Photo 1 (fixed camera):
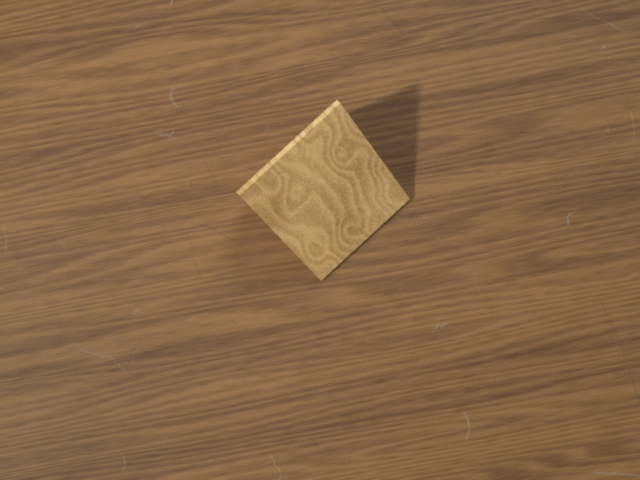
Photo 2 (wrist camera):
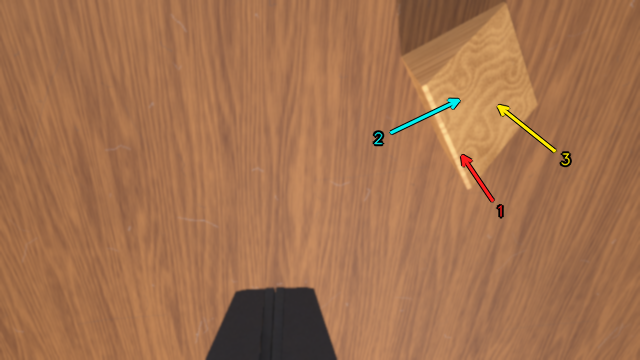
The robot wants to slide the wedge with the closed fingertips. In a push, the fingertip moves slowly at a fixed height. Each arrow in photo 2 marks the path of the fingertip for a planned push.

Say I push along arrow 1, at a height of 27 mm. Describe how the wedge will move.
It slides, and turns clockwise by about 15° (seen from above).
